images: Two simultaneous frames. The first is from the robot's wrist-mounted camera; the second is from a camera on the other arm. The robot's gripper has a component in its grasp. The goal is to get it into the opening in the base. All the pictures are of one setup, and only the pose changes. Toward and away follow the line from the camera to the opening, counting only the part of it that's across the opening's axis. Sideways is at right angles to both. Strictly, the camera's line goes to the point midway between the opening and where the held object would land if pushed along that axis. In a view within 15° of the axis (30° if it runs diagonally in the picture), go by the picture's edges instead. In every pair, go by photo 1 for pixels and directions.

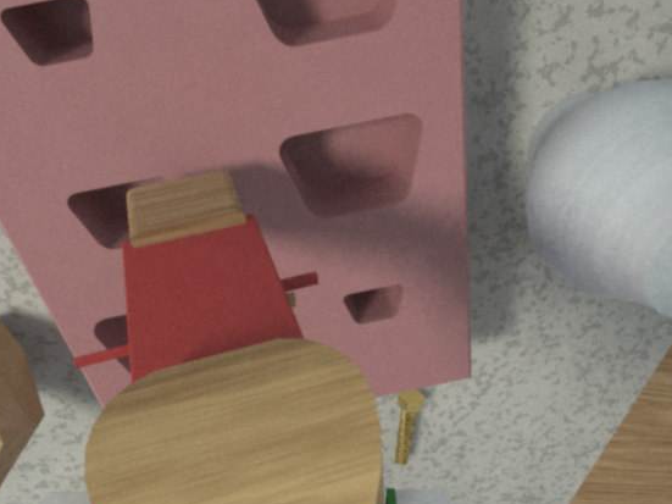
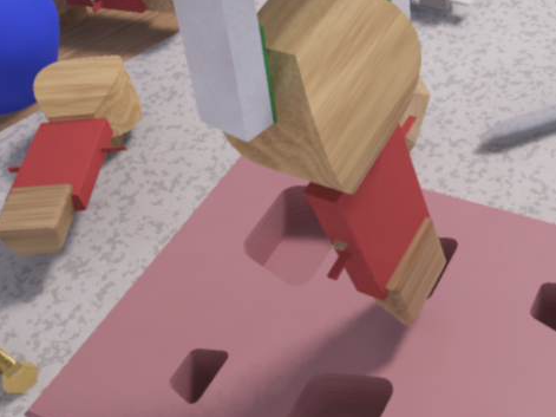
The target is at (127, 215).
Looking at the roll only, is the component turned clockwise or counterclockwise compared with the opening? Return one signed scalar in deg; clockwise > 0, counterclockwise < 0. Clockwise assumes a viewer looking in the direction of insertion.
+4

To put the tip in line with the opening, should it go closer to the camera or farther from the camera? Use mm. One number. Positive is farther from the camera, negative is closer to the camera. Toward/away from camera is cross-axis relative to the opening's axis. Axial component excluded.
+11.6

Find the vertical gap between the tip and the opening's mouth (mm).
10.5

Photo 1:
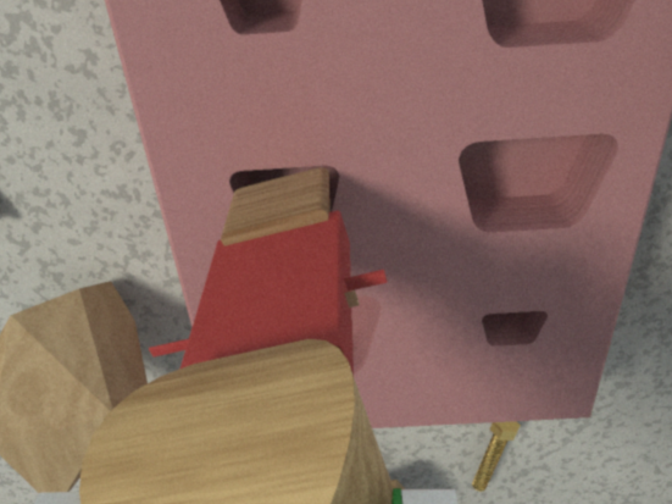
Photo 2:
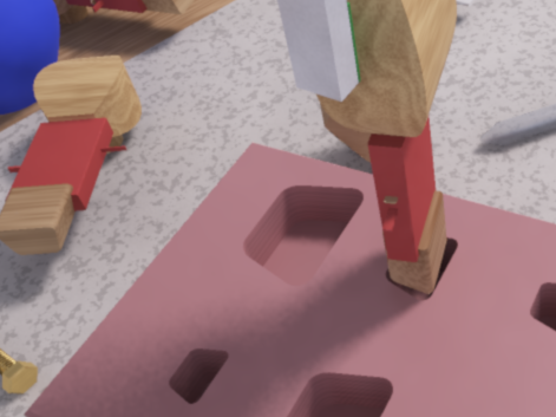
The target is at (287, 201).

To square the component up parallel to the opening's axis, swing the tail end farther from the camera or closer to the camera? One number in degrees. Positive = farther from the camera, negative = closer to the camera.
0

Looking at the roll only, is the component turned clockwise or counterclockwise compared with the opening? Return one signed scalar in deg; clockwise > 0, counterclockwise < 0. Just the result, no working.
-12

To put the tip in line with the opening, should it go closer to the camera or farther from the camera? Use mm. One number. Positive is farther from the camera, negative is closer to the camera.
-0.4

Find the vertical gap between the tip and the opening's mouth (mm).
0.2

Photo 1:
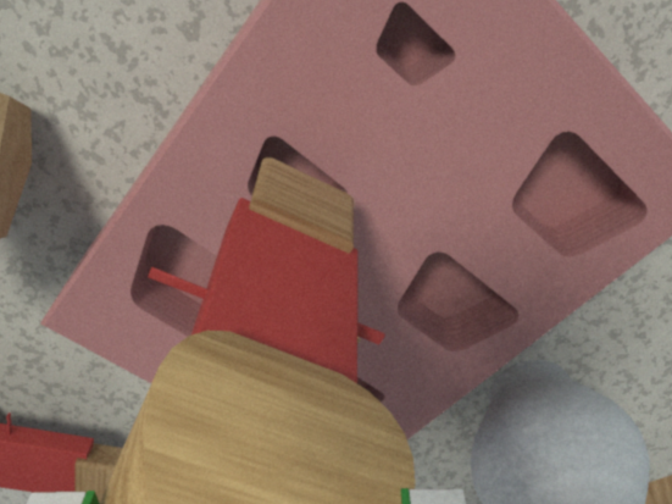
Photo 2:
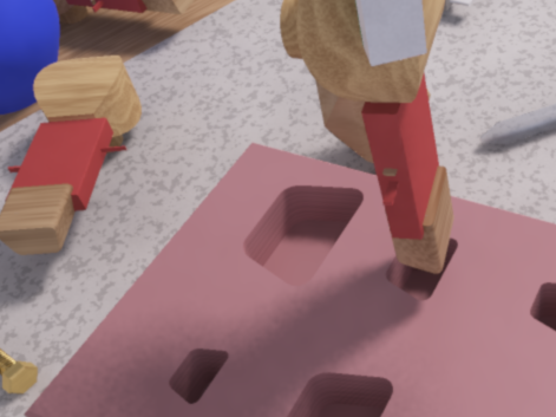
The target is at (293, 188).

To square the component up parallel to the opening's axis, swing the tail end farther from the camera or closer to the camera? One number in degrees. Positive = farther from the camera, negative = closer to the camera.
-3

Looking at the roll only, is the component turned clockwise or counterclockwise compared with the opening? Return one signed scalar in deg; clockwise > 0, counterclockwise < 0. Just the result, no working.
-13

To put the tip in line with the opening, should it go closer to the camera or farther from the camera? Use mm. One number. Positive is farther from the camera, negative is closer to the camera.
+2.1

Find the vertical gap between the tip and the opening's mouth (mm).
10.4

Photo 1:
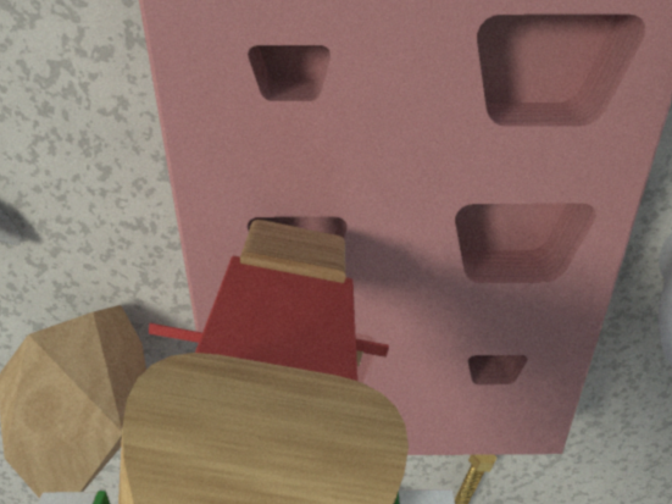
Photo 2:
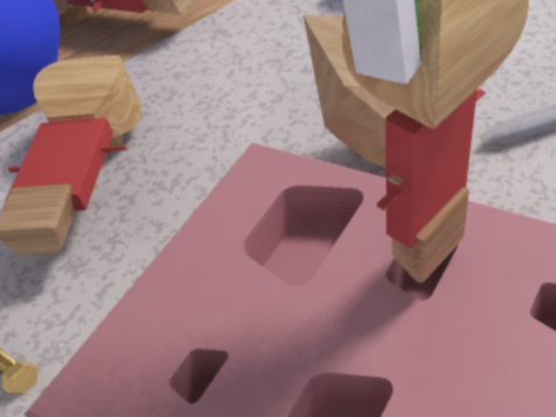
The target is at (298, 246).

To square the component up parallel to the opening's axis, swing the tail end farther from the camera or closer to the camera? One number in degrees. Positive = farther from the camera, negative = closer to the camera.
+7

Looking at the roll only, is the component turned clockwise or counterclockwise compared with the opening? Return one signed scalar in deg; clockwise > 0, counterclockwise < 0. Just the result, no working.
+12

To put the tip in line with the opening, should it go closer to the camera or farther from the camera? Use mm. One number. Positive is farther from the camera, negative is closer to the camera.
+1.9

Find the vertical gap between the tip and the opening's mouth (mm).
6.9

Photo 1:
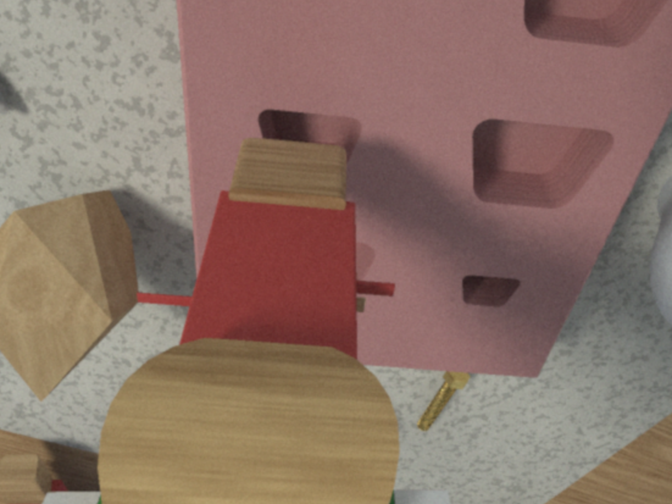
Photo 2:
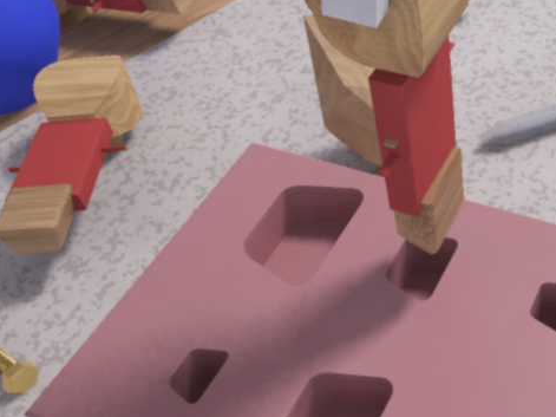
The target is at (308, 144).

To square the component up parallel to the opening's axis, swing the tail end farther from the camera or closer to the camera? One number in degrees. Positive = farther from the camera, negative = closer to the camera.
0

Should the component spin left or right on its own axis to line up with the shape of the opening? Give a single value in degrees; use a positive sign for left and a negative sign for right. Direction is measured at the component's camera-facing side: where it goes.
-1

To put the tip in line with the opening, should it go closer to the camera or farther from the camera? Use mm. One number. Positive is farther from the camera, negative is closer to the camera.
+2.9

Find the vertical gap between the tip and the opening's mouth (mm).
16.4

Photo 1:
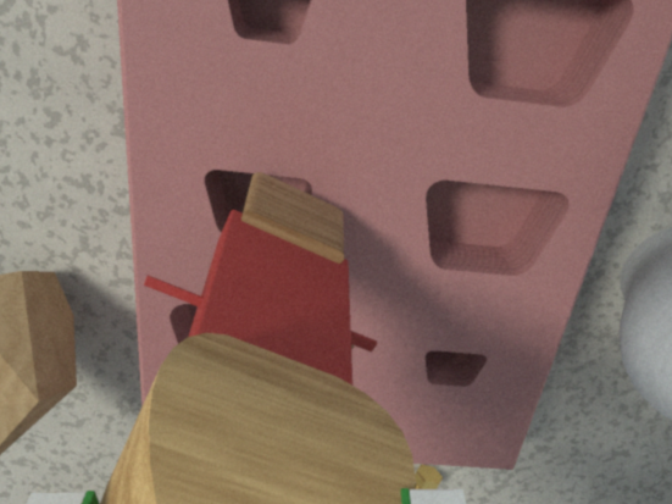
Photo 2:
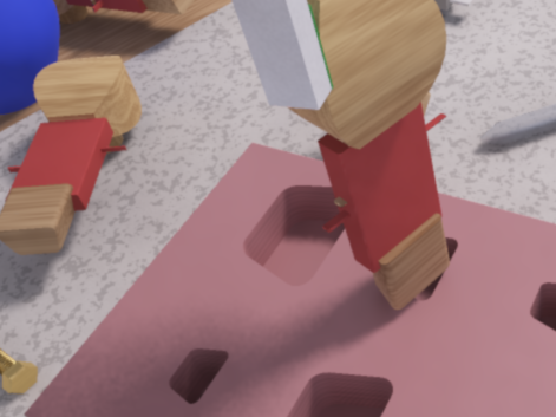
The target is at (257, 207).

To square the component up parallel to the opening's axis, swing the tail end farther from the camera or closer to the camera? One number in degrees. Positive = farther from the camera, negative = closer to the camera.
-4

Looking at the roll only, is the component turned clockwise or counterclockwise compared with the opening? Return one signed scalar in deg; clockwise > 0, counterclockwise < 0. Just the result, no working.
+20

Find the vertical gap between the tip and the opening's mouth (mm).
2.2
